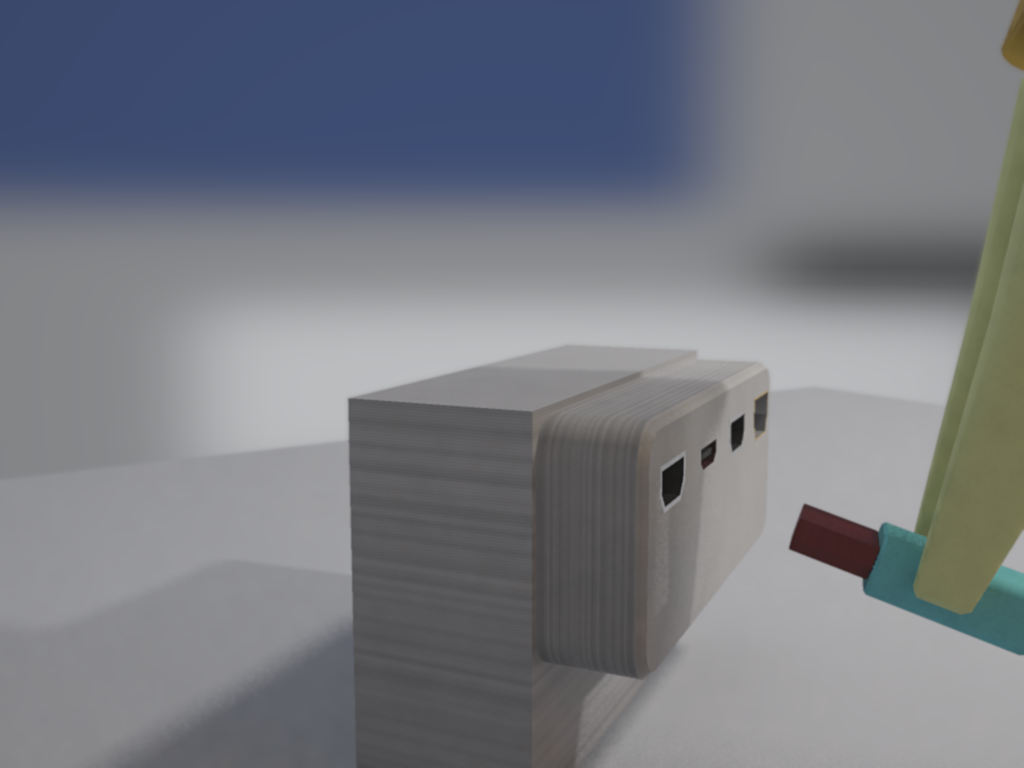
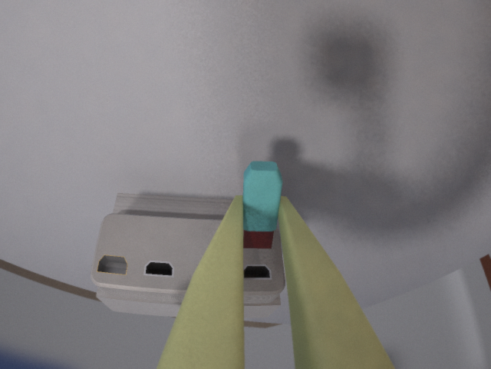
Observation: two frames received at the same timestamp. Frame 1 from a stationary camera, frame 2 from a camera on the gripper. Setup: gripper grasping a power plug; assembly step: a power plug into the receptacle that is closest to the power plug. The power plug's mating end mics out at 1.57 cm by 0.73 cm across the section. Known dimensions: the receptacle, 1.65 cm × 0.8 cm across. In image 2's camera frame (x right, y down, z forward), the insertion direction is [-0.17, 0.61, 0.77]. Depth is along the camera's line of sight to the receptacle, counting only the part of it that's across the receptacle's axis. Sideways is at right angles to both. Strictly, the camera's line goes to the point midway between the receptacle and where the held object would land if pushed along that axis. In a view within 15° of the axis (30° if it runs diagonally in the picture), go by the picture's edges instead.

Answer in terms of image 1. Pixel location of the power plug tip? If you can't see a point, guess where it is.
[795, 526]
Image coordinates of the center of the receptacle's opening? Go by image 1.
[672, 482]
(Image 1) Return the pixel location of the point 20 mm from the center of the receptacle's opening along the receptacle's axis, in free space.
[770, 491]
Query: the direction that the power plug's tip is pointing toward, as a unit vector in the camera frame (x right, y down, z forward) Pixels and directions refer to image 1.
[-0.90, -0.33, 0.28]
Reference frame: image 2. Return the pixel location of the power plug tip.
[257, 244]
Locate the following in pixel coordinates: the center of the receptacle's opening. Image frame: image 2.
[256, 272]
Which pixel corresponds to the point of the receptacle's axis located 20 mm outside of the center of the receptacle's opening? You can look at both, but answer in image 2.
[263, 259]
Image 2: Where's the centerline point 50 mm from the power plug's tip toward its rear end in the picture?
[263, 167]
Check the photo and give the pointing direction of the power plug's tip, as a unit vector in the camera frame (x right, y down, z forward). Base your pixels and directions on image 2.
[-0.05, 0.82, 0.56]
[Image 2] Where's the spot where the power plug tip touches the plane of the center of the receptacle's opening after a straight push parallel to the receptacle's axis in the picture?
[249, 260]
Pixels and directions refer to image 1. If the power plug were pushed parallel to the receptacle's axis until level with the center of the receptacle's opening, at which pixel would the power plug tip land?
[677, 513]
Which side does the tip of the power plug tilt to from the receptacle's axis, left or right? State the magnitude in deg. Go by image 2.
Right, 13°
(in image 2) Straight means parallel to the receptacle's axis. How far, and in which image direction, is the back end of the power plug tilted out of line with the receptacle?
13° to the left
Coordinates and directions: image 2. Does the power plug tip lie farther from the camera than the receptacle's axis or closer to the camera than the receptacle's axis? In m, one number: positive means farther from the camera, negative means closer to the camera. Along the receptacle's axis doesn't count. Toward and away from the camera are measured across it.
+0.0051
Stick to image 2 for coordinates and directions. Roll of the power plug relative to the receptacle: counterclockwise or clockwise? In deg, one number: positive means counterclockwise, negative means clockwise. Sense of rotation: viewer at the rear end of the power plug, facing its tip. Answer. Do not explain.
-4
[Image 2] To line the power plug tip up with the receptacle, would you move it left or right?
Right
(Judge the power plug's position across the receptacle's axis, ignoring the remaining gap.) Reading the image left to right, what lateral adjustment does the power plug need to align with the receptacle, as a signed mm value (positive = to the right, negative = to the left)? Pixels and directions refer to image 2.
+6.8 mm
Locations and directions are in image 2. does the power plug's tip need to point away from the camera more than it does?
yes
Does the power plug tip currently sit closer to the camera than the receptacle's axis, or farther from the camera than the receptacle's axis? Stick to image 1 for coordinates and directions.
Farther
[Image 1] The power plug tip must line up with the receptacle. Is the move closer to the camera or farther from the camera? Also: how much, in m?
Closer, 0.0056 m
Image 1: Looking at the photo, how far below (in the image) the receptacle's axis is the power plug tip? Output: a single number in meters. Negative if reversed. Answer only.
+0.0064
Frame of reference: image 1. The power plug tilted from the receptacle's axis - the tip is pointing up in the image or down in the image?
Up
